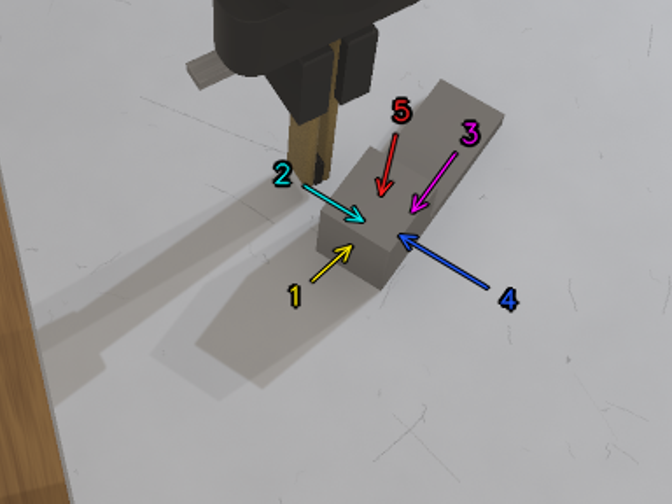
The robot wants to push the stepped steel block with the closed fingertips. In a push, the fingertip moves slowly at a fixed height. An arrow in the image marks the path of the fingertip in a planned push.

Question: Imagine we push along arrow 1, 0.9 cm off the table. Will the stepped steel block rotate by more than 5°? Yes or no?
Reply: No
